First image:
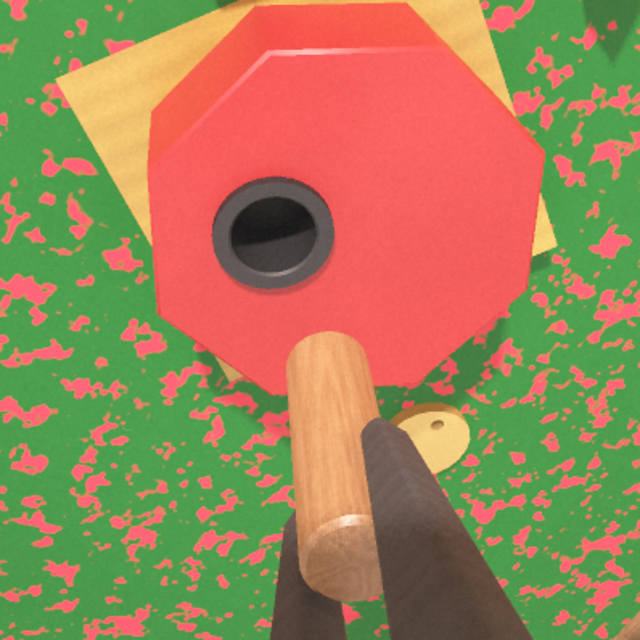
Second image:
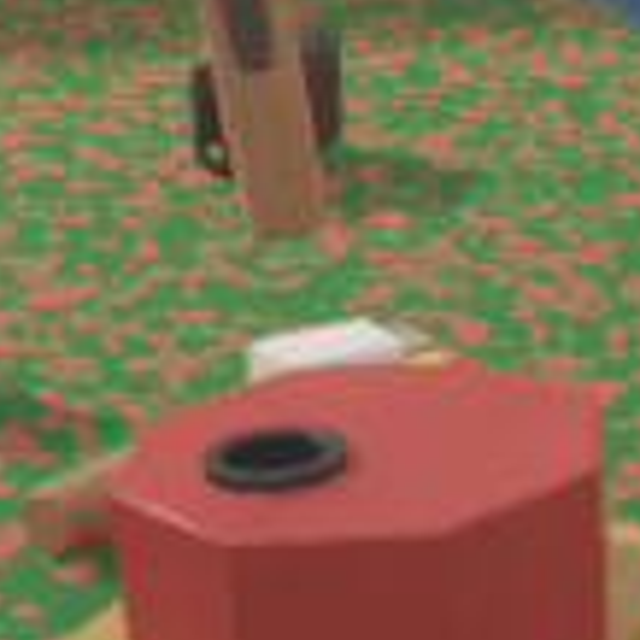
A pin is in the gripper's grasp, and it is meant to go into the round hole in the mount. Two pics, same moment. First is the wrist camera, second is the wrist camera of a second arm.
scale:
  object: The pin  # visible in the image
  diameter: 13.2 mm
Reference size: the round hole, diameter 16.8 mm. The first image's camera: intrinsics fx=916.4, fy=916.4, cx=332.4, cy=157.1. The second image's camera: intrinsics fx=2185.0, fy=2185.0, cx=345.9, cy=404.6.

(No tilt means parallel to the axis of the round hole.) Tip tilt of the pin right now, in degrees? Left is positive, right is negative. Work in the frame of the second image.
-6°

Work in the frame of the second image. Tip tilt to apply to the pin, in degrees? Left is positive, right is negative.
+6°

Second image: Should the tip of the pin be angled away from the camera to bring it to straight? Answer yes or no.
yes

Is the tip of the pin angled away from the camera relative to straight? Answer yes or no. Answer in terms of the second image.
no
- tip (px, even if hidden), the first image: (326, 364)
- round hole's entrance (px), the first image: (274, 237)
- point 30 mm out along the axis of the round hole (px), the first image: (290, 328)
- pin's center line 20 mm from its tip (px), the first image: (338, 443)
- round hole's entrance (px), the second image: (274, 450)
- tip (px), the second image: (290, 229)
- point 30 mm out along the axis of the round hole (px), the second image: (255, 271)
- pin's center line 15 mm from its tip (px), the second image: (270, 135)
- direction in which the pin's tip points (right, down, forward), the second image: [0.19, 0.93, 0.31]
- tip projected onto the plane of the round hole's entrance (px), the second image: (312, 445)
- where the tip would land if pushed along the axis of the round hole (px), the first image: (300, 250)

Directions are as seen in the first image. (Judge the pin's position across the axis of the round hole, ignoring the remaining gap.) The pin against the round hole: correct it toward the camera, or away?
toward the camera

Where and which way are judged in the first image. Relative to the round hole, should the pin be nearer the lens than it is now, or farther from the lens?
Nearer

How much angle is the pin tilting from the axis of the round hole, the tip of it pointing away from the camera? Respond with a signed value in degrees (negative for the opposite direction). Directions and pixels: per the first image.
+6

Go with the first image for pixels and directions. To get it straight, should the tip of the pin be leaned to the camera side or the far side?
Lean it 6° to the camera side.
